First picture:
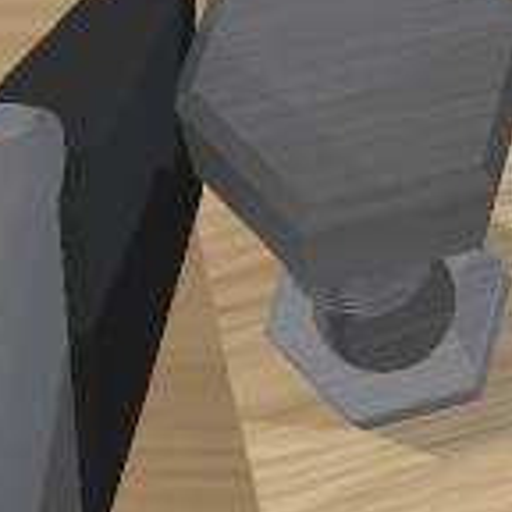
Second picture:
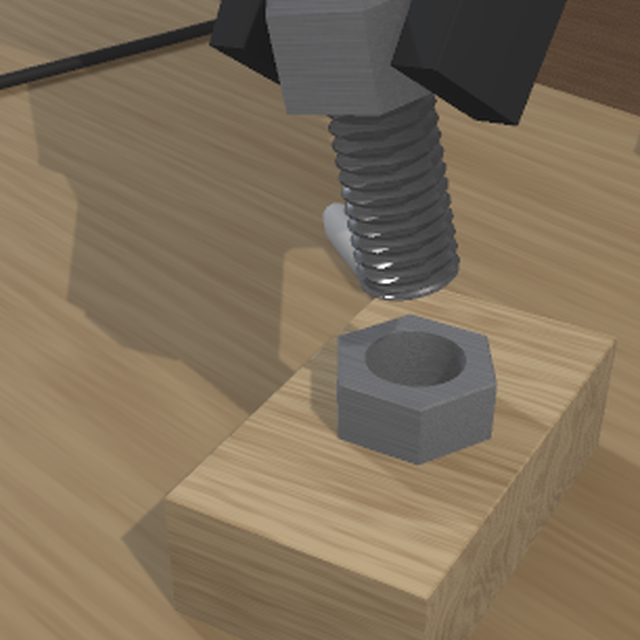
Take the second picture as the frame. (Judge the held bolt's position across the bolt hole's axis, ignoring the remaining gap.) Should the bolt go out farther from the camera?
Yes
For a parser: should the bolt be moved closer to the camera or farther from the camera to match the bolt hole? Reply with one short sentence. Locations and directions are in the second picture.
It should be moved farther from the camera.
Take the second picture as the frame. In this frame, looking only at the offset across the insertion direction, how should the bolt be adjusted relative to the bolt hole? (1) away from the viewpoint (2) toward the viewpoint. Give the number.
1
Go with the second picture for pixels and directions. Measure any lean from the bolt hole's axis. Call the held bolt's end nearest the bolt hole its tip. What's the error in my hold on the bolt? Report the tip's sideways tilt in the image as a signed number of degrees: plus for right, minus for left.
11°
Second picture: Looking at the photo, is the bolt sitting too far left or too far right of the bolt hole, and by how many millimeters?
Too far left, 1.6 mm
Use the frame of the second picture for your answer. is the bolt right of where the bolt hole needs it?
no
